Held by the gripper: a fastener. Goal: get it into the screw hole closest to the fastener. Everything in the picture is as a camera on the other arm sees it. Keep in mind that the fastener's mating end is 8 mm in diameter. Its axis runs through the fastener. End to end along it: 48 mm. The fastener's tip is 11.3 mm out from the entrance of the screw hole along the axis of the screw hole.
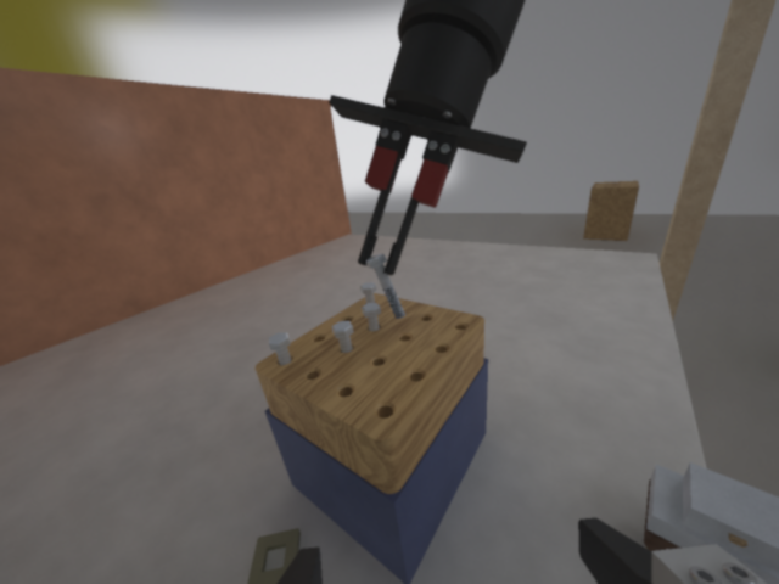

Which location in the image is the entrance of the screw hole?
(404, 336)
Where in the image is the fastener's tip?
(400, 316)
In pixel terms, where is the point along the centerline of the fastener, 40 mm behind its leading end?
(378, 267)
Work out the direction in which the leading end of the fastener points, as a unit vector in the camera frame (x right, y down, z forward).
[0.39, 0.88, 0.28]
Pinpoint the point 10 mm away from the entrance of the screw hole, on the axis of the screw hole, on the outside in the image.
(403, 324)
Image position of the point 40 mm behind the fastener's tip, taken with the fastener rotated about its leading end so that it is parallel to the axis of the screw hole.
(395, 264)
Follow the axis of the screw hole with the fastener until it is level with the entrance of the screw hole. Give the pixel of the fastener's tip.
(402, 329)
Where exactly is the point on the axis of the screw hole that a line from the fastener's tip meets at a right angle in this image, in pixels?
(403, 323)
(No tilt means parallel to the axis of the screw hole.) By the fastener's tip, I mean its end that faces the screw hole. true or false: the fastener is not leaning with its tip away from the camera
true
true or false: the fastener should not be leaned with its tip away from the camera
false
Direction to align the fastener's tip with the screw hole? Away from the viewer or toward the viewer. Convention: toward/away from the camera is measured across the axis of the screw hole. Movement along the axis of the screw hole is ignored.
Toward
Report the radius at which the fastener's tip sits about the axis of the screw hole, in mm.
10.0 mm
